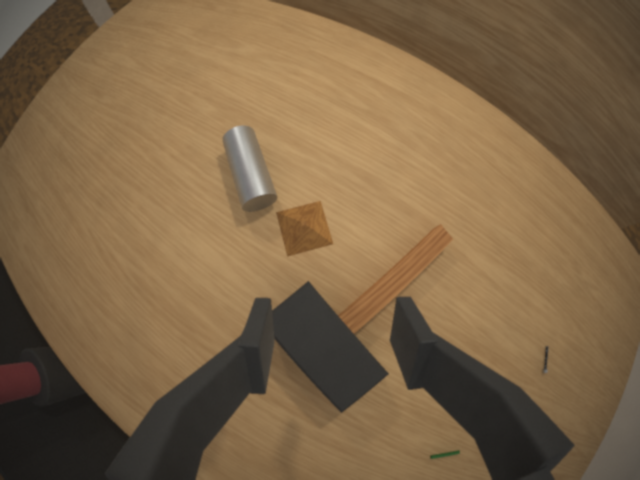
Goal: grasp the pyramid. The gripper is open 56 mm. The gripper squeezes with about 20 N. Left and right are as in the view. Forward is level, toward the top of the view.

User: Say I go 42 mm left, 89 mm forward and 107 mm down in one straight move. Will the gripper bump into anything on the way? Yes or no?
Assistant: No
